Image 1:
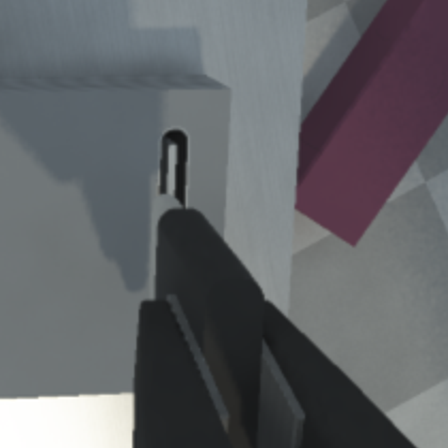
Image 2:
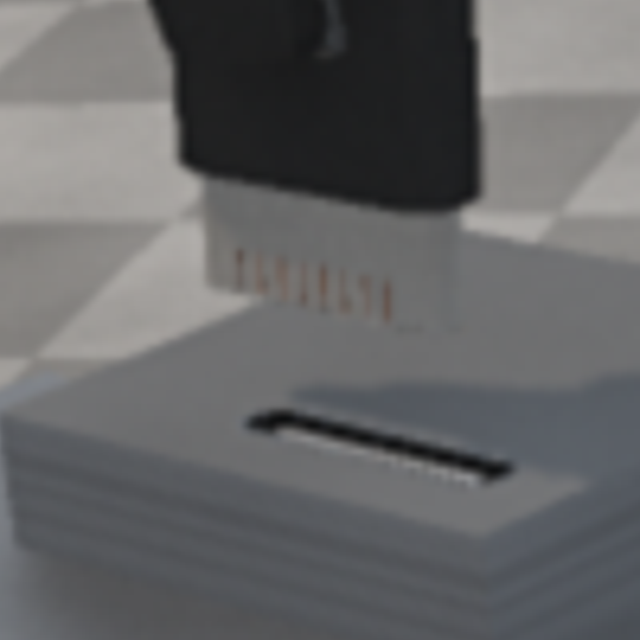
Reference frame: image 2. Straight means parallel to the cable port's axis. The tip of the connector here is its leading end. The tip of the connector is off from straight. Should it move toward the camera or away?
away

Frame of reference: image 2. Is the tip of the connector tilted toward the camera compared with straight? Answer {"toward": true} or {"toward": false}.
{"toward": true}

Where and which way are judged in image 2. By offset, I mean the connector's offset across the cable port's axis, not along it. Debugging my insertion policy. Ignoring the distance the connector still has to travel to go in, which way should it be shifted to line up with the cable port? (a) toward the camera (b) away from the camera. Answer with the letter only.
a

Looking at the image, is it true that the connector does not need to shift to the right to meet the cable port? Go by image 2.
No

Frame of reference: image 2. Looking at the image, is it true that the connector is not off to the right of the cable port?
Yes

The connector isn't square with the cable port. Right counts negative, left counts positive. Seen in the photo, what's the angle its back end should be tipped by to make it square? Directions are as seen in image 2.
4°

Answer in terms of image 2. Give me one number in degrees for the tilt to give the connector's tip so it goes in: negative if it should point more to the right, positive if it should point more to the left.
-4°

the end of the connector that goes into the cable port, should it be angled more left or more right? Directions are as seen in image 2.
right
